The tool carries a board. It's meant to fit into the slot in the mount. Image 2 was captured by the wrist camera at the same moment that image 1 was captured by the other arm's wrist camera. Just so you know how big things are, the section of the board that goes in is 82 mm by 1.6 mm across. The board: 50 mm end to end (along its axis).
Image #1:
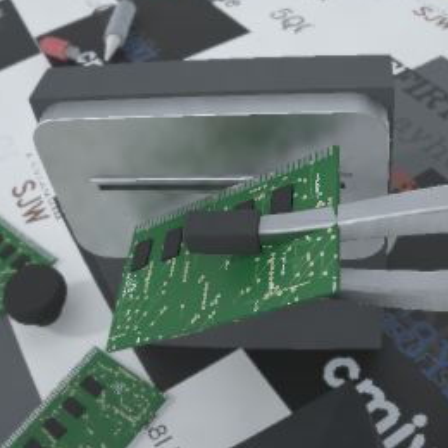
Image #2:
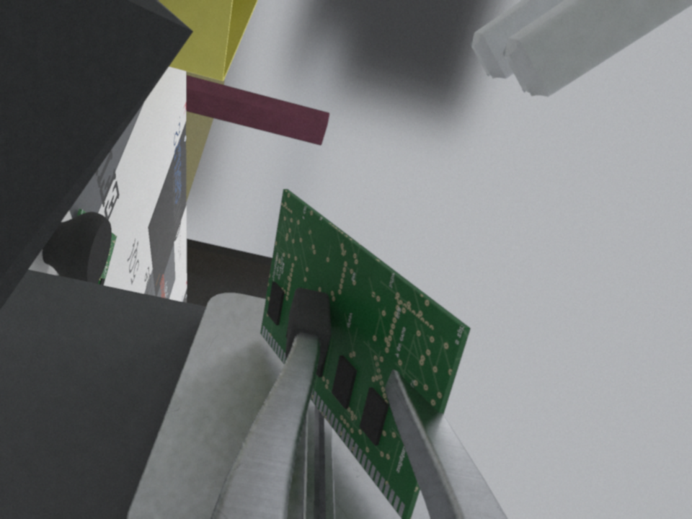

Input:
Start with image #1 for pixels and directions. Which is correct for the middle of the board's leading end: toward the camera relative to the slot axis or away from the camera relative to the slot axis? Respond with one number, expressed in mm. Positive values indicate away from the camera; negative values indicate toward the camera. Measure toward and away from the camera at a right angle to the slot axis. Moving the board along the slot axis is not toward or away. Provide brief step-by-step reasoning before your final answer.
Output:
Image #1: leading end at (227, 190), slot at (216, 186)
Image #2: leading end at (320, 409), slot at (319, 405)
Let g be the gap along the axis, d the offset away from image #1's camera, and s the offset to the right in image #1
s ≈ 3.6 mm
In image #1 it looks 0.3 mm out along the axis: 0.72 g + 0.7 d - 0.01 s = 0.3
In image #2 it looks 0.7 mm across the axis (right is positive): -0.99 d - 0.11 s = 0.7
Solving: g = 1.5 mm, d = -1.1 mm
=> -1.1
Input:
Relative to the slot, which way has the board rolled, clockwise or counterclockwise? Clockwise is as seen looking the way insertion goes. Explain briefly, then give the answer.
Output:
Across its leading end, its midline runs from (140, 225) to (332, 147)
Matched to the slot, that would run from (114, 190) to (349, 188)
So it's rolled about 28° counterclockwise
=> Counterclockwise
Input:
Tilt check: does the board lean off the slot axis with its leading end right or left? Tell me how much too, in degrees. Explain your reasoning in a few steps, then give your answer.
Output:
Leading end at (227, 190)
50 mm back along its center line: (206, 327)
If it were straight, that would be at (204, 321)
The difference has a component of 3.5 px right
At about 3.69 px/mm, that's 3.5 / 3.69 = 0.9 mm
Its rear end leans asin(0.9 / 50) = 1° that way, so its leading end points left
=> Left, 1°
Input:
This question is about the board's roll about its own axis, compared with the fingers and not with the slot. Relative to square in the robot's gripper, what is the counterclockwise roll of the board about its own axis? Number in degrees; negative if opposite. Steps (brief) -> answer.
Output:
Across its leading end, its midline runs from (140, 225) to (332, 147)
Square in the fingers, that would run from (114, 190) to (349, 188)
So it's rolled about 28° counterclockwise
=> +28
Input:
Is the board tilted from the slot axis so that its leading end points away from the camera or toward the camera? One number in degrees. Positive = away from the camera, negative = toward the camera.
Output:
-4
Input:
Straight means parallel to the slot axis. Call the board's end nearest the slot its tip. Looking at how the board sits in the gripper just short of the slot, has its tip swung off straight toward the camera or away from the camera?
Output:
Its tip has swung 4° toward the camera.
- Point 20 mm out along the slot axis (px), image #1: (207, 233)
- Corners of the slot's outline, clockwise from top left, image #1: (100, 184), (342, 182), (342, 188), (102, 190)
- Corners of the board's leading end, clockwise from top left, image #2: (262, 336), (266, 336), (405, 515), (399, 517)
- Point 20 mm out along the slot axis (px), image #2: (337, 346)
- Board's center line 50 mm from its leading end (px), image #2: (356, 243)
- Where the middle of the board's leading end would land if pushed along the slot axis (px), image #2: (319, 414)
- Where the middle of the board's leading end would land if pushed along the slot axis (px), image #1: (227, 186)
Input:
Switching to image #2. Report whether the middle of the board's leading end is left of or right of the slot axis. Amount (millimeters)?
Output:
Right, 0.7 mm
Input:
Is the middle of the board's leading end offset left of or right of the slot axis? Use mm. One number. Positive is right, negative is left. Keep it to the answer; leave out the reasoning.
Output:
+0.7
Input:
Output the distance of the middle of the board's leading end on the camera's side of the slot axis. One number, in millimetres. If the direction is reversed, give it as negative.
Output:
+3.7
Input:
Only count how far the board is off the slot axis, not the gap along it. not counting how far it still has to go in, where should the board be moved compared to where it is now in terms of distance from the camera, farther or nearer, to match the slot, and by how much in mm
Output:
farther, 3.7 mm
